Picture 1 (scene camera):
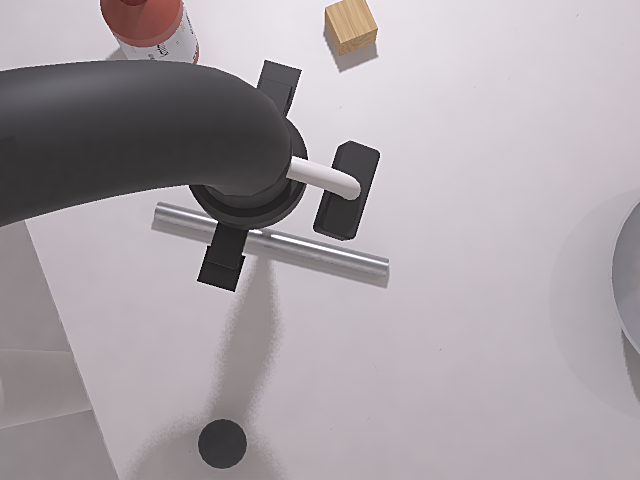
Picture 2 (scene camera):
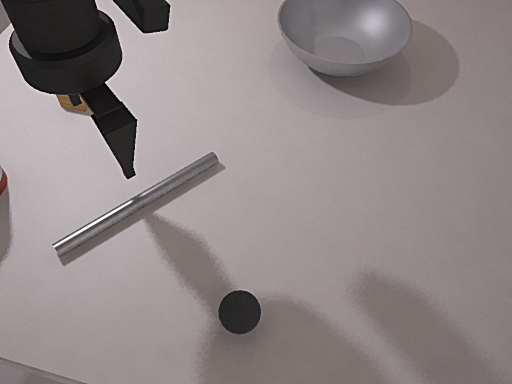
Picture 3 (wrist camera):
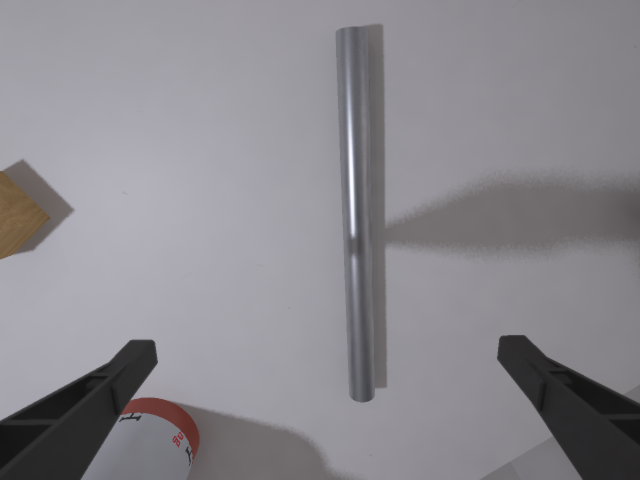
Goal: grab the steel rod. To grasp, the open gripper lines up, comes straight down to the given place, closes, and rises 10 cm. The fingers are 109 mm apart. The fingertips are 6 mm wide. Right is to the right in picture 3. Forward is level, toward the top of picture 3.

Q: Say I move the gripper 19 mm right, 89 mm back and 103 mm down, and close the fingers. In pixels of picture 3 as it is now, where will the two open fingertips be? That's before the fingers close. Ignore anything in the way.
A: [269, 388] and [438, 386]

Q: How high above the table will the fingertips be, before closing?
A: 6 mm

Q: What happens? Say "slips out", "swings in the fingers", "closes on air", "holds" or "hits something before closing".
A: swings in the fingers
